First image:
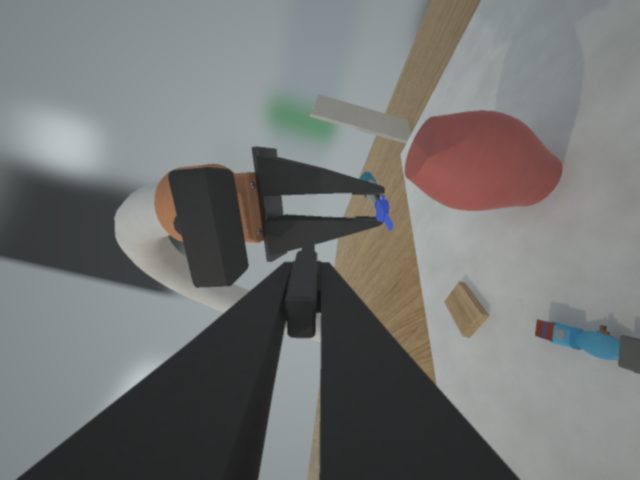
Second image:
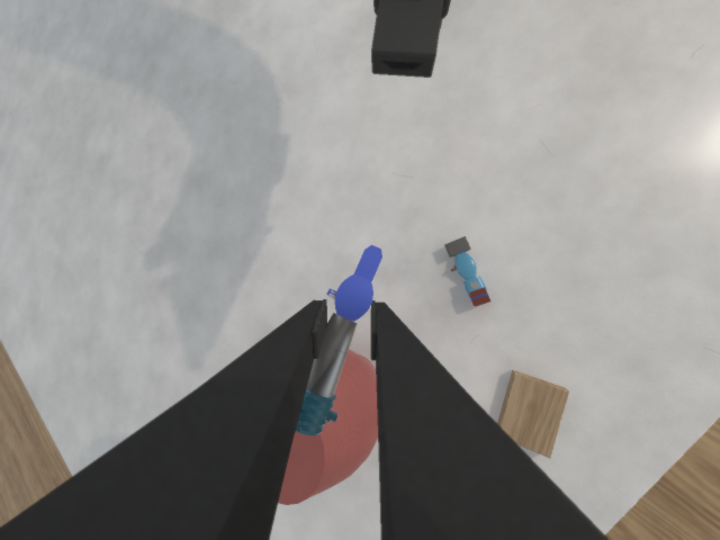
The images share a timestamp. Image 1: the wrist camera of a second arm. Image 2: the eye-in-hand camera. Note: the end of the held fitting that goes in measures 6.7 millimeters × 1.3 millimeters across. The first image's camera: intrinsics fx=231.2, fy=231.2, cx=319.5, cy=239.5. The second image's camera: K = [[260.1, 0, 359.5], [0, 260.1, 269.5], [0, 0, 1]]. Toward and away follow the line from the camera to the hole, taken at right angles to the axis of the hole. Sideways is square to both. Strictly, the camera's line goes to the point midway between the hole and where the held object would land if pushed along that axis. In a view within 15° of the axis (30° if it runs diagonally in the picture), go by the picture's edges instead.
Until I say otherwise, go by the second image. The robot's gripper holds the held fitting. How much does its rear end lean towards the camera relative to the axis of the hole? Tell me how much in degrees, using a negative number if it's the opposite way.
4.2

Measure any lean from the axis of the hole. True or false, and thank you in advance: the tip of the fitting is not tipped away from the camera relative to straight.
False

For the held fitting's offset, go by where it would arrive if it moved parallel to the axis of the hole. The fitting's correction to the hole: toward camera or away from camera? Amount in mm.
Toward camera, 43.8 mm.

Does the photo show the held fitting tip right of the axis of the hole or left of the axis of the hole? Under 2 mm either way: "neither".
neither

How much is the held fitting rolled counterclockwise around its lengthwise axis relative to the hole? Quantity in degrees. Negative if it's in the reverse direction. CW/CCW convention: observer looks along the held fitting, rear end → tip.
-4.2

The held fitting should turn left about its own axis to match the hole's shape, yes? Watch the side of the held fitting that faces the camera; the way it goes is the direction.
yes
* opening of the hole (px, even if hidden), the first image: (309, 252)
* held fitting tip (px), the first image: (392, 227)
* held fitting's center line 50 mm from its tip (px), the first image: (369, 188)
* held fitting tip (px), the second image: (376, 246)
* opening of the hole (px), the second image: (402, 66)
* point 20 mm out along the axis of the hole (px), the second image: (387, 171)
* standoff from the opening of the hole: 27.2 mm
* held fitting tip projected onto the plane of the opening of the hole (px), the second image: (387, 170)
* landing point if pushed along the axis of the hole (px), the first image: (409, 249)
